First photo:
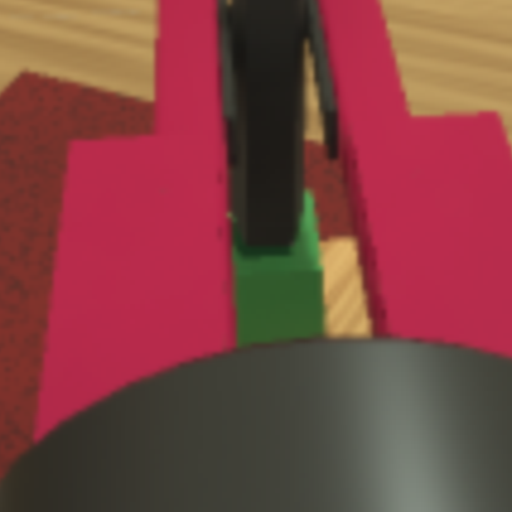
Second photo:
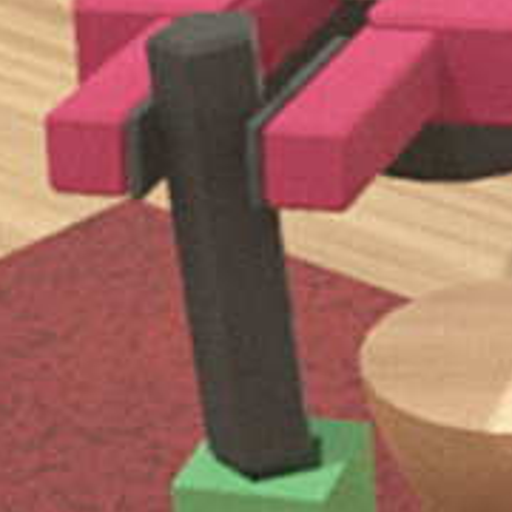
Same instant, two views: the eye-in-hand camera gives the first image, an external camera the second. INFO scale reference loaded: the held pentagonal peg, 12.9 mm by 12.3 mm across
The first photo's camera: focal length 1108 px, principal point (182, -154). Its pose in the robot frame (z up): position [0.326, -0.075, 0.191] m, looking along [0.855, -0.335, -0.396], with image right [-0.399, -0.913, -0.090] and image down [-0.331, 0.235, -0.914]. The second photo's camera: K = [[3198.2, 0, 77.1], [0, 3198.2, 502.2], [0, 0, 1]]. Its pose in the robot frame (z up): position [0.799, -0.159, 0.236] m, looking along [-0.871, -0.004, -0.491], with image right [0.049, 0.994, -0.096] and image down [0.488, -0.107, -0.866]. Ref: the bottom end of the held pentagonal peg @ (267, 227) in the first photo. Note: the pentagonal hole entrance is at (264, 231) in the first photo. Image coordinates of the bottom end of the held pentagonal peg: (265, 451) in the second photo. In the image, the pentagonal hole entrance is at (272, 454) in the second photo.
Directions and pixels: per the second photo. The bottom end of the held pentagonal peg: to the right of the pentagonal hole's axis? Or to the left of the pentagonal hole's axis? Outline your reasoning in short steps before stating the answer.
Tip at (265, 451), pentagonal hole at (272, 454)
Gap along the axis ≈ 0.5 mm
Pushed straight in, it lands at (265, 455)
Its miss has a component of 7.1 px to the left
Scale that way ≈ 8.39 px/mm
Offset = 7.1 / 8.39 = 0.8 mm
Answer: left

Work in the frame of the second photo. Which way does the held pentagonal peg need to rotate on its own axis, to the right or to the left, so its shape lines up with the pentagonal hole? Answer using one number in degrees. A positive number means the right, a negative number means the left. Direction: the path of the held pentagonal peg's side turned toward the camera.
0

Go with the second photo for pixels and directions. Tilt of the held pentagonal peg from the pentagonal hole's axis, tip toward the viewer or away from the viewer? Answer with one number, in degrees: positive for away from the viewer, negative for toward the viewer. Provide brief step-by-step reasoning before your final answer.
Tip at (265, 451)
50 mm back along its center line: (207, 59)
If it were straight, that would be at (235, 60)
The difference has a component of 3.9 px away from the viewer
At about 3.35 px/mm, that's 3.9 / 3.35 = 1.2 mm
Its upper end leans asin(1.2 / 50) = 1° that way, so its tip points toward the viewer
Answer: -1

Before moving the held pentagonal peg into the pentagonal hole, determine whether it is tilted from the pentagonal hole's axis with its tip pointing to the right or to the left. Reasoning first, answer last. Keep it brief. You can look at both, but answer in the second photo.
Tip at (265, 451)
50 mm back along its center line: (207, 59)
If it were straight, that would be at (235, 60)
The difference has a component of 27.6 px to the left
At about 8.96 px/mm, that's 27.6 / 8.96 = 3.1 mm
Its upper end leans asin(3.1 / 50) = 4° that way, so its tip points to the right
Answer: right

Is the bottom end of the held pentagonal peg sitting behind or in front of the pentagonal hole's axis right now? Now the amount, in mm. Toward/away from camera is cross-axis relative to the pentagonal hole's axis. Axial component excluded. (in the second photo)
0.2 mm in front
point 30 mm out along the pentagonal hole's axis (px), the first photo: (252, 90)
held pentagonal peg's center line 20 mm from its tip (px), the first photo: (268, 134)
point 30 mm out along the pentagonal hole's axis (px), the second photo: (255, 225)
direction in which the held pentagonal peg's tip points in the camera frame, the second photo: [0.16, 0.87, 0.47]
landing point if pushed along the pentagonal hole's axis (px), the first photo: (267, 229)
